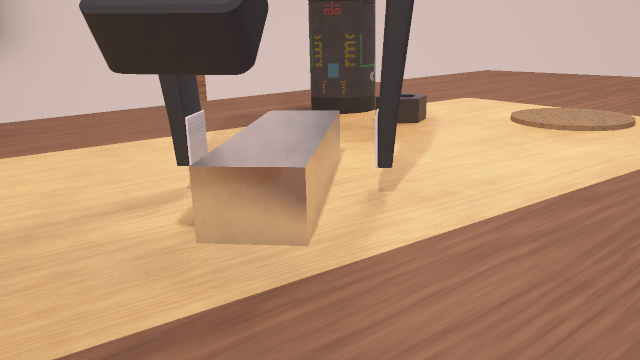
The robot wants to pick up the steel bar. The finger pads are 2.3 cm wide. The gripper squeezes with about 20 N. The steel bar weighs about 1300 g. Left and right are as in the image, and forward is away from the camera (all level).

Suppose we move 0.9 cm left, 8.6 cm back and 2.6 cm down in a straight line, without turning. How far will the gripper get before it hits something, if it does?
About 5.3 cm
